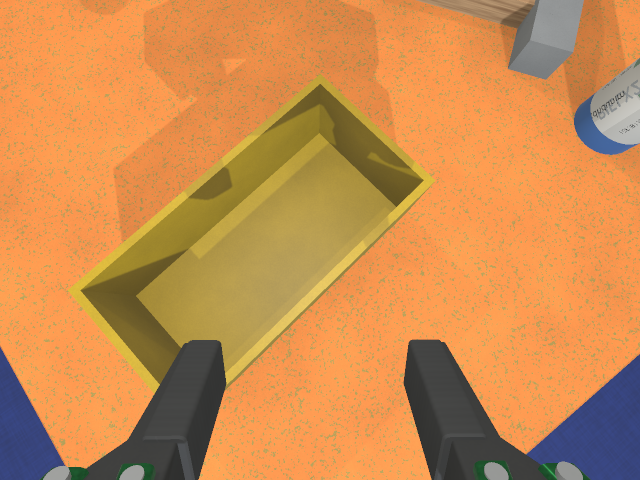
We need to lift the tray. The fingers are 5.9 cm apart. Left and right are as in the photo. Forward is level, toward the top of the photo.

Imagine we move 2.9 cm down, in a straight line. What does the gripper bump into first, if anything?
Nothing

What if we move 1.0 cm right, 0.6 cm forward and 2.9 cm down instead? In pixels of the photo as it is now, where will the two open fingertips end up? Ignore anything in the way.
(267, 338) and (412, 338)

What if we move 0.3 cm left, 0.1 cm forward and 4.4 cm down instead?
(242, 347) and (375, 346)

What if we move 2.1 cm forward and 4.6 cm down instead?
(250, 302) and (379, 302)

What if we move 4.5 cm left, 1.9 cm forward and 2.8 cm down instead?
(132, 306) and (277, 305)

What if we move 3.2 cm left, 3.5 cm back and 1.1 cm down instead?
(131, 468) and (308, 466)

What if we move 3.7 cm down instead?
(244, 351) and (383, 351)

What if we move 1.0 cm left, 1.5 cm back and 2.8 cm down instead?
(215, 394) and (365, 393)

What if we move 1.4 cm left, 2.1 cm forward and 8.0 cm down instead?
(235, 304) and (342, 303)
